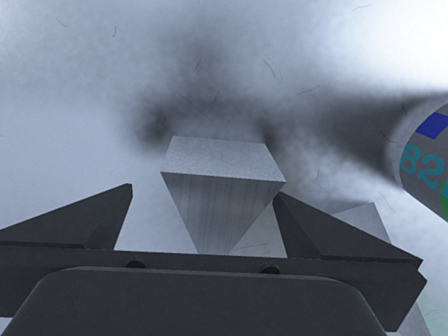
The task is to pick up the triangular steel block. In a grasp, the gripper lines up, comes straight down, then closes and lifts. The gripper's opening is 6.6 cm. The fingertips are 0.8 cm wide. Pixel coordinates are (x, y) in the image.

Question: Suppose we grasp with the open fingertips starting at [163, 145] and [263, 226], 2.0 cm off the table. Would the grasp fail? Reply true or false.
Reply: false
